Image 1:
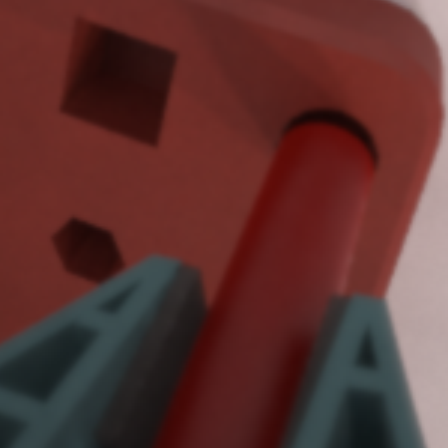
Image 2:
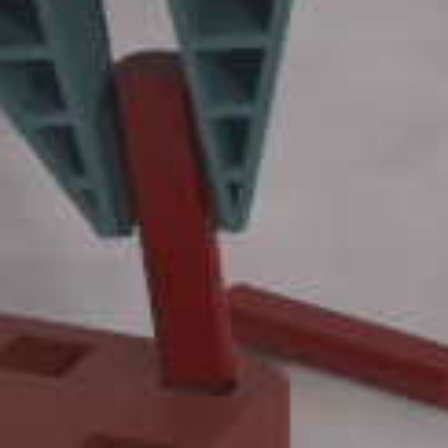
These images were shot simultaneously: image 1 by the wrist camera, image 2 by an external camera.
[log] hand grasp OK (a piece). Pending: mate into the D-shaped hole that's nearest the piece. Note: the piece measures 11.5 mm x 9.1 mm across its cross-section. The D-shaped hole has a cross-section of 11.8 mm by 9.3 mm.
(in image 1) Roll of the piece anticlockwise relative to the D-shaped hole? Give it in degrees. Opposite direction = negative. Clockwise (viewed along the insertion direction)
14
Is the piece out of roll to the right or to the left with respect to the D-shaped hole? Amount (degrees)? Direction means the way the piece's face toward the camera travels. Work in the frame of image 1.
14° left
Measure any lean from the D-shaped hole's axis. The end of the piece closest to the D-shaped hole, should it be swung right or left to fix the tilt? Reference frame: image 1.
It should be swung left.
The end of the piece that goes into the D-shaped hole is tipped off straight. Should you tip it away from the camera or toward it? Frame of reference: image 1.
away
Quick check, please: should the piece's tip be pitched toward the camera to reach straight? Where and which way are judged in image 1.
No
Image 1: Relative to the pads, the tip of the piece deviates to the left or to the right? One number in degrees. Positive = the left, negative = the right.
2
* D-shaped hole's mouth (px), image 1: [327, 154]
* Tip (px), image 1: [324, 164]
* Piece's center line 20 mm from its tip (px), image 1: [284, 282]
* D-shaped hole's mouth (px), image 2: [198, 383]
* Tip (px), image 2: [198, 368]
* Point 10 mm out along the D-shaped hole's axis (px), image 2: [198, 323]
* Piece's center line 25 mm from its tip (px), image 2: [176, 228]
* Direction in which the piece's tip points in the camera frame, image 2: [-0.01, 0.81, 0.58]
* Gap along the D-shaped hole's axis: 2.4 mm
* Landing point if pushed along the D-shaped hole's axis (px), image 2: [198, 383]
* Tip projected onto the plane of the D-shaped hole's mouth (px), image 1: [327, 154]
